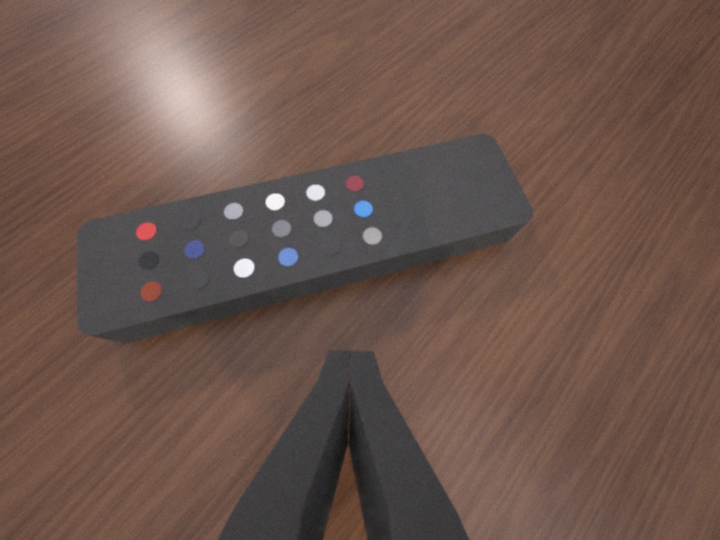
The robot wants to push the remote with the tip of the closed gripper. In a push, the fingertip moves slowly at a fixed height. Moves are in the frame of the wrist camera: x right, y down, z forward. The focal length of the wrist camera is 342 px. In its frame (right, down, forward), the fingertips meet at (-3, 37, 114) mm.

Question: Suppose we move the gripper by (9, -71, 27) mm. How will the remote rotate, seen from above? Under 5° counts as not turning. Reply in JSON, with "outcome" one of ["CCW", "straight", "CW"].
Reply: {"outcome": "CCW"}

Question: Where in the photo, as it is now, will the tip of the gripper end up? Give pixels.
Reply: (374, 186)

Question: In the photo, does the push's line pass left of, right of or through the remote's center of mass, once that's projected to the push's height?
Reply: Right of it
